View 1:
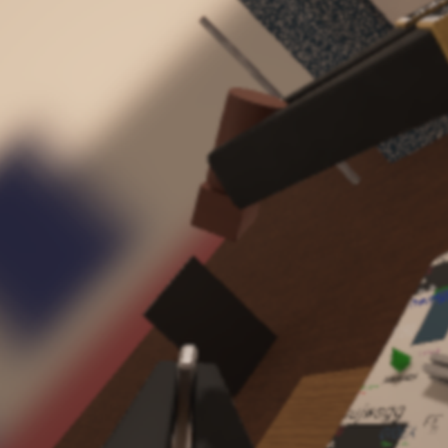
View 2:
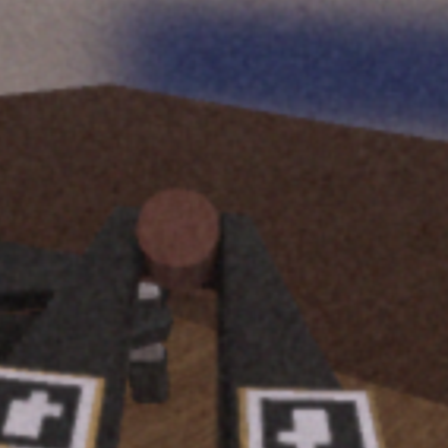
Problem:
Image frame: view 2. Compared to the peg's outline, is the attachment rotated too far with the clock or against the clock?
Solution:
with
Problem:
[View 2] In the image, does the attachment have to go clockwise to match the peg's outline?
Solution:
No.
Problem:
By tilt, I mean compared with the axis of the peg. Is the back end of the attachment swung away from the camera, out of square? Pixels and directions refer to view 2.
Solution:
No
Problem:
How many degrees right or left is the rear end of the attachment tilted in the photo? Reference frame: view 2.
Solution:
3° left.
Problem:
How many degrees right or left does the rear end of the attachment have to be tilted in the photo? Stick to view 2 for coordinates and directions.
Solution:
3° right.
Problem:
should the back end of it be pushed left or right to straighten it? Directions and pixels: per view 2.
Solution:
right
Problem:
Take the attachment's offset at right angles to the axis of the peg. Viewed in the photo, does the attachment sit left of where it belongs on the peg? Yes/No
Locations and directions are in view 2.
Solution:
No
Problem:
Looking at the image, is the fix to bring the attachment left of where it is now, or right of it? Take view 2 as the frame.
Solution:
The fix is to bring it left.
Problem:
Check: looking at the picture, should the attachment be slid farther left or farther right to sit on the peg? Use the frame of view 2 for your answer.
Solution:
Farther left
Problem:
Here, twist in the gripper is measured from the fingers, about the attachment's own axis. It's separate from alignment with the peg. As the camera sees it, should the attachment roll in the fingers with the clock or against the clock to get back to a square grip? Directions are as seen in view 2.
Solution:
against the clock
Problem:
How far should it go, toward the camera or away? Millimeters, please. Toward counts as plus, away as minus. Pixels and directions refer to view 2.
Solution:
-5.5 mm
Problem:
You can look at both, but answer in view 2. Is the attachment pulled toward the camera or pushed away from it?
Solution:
pulled
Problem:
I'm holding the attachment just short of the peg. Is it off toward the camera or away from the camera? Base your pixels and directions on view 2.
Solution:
It's off toward the camera.
